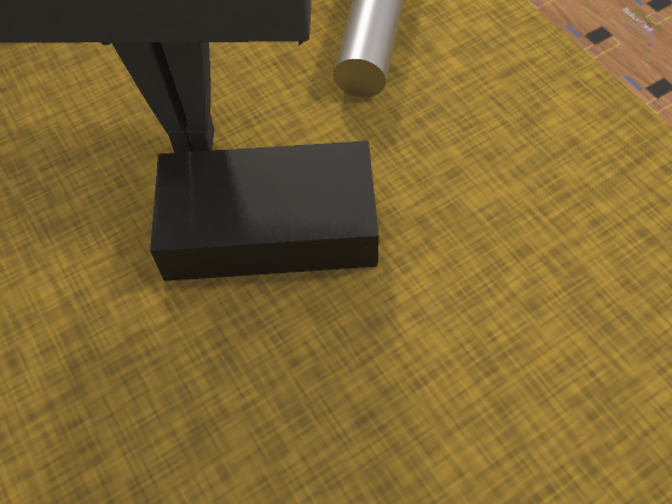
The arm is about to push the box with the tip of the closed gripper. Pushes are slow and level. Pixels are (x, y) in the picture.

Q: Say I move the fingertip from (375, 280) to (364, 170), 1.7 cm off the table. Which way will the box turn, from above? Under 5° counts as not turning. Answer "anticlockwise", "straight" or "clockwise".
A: anticlockwise
